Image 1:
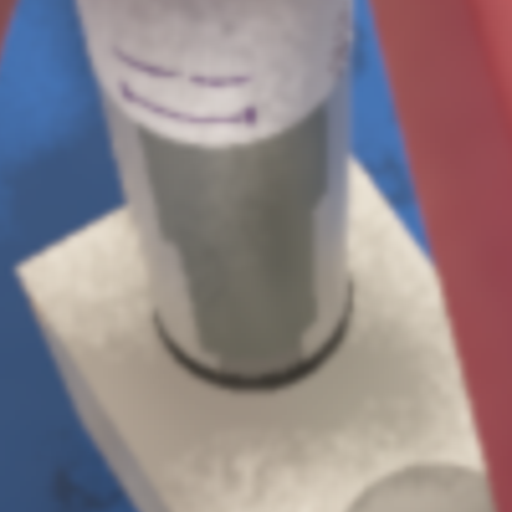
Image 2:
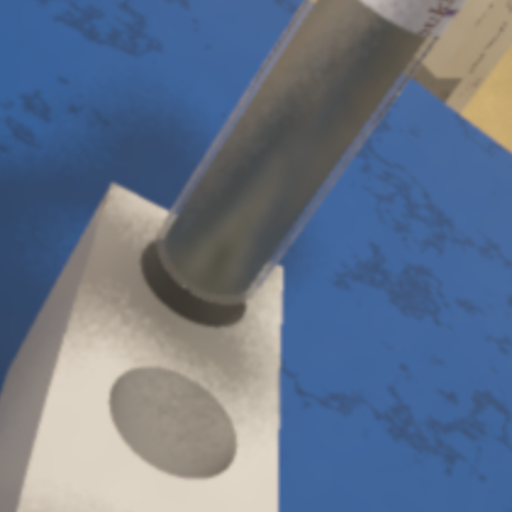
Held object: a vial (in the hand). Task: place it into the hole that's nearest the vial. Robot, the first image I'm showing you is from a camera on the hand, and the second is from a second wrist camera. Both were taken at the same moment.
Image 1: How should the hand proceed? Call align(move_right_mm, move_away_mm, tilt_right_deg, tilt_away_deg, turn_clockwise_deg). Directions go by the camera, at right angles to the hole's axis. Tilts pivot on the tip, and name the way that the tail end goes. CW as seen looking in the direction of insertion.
align(0.0, 0.3, 0, 0, 0)
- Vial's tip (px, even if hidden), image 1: (250, 285)
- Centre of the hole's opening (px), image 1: (252, 296)
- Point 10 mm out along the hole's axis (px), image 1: (248, 265)
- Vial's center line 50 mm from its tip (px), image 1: (226, 83)
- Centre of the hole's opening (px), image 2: (194, 281)
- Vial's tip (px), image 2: (204, 265)
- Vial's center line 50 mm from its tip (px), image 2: (350, 49)
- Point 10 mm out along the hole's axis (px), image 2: (219, 244)
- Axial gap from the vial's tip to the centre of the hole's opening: 4.7 mm
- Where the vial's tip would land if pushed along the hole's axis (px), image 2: (193, 282)
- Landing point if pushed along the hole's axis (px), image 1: (252, 299)
